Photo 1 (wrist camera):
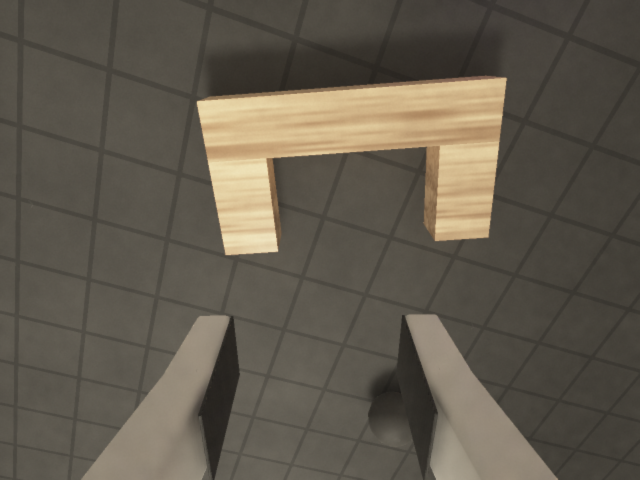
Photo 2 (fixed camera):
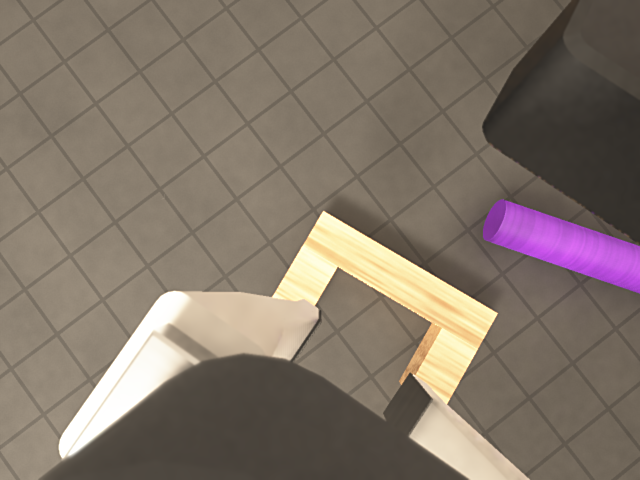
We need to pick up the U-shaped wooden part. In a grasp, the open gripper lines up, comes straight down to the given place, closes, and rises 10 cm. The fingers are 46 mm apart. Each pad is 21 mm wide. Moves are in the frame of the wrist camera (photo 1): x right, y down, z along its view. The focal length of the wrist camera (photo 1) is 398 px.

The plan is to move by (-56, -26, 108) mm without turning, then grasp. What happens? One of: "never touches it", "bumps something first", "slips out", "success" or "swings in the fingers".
bumps something first

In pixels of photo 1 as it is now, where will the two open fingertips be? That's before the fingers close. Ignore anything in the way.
(176, 248) and (259, 247)
